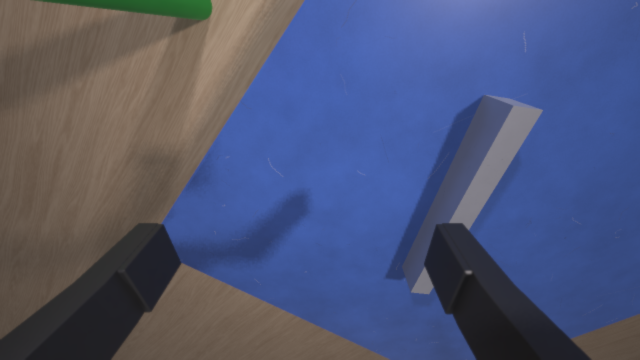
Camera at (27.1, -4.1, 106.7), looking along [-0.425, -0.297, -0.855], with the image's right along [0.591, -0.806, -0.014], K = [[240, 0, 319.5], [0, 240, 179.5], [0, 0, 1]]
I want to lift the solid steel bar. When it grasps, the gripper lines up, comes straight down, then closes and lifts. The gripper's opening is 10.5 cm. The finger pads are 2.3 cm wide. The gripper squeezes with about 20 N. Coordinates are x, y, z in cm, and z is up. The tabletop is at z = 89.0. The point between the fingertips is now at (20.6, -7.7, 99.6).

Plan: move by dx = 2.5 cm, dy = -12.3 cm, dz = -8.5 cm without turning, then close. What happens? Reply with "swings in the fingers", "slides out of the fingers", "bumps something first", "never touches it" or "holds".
holds
